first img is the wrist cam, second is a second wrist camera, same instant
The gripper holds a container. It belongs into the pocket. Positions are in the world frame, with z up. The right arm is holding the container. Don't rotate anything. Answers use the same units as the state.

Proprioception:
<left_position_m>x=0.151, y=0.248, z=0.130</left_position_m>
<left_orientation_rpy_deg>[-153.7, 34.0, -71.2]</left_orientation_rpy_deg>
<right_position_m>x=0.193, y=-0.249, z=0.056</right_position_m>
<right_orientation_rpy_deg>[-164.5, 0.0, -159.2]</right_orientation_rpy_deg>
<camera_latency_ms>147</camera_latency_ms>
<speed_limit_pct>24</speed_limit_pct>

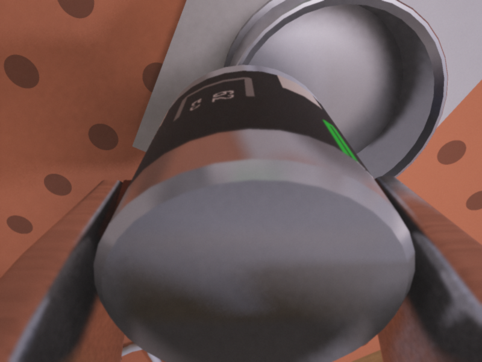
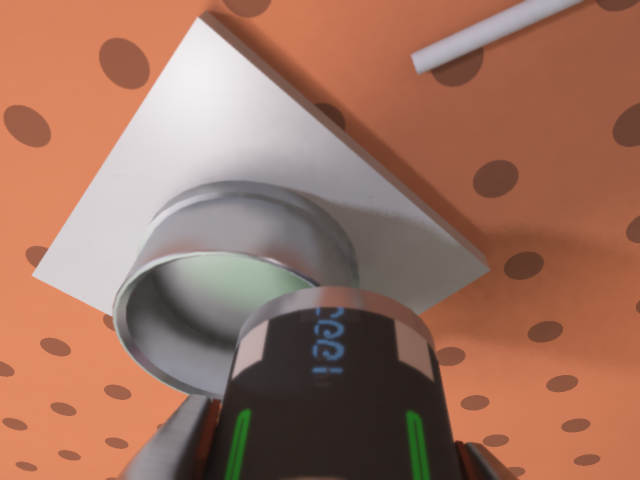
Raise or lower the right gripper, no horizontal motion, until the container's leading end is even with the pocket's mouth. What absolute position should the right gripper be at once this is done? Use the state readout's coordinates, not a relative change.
x=0.193, y=-0.249, z=0.053

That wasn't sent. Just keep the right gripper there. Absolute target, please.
x=0.193, y=-0.249, z=0.056
